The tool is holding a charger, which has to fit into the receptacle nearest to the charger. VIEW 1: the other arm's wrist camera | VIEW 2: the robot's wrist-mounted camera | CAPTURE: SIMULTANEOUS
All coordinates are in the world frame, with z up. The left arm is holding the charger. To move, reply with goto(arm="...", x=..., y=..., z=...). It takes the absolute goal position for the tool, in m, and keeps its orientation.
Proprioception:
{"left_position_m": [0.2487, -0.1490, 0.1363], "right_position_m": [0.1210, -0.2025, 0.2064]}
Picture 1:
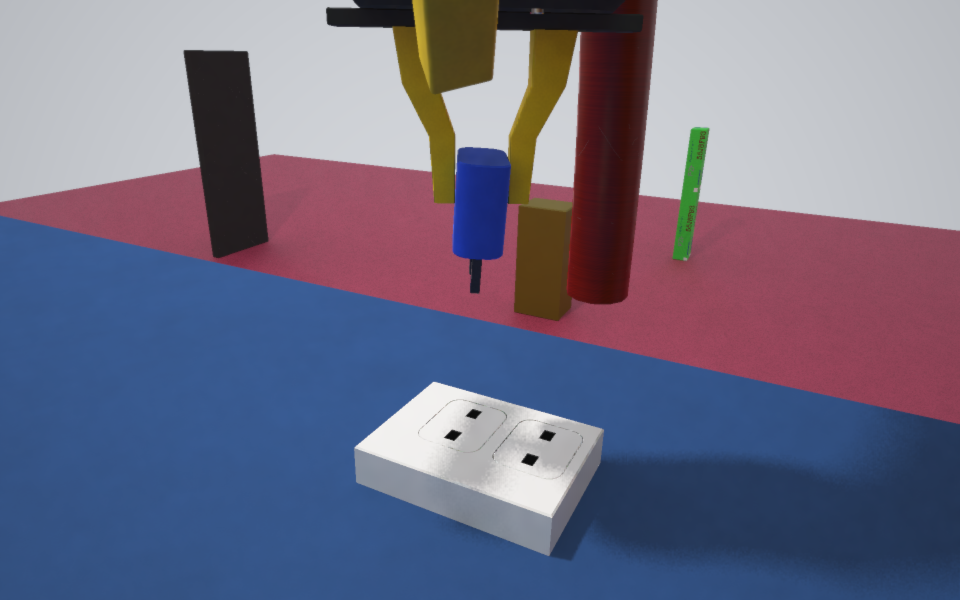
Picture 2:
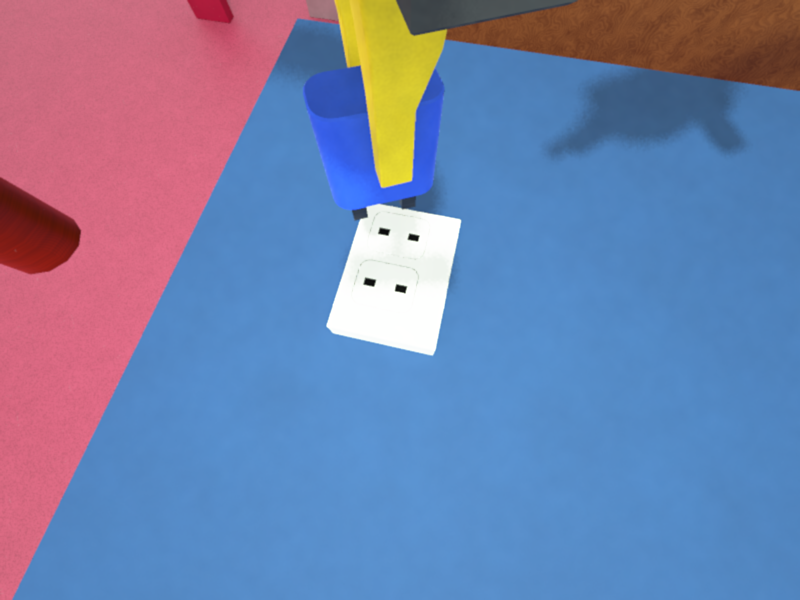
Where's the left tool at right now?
[0.2487, -0.1490, 0.1363]
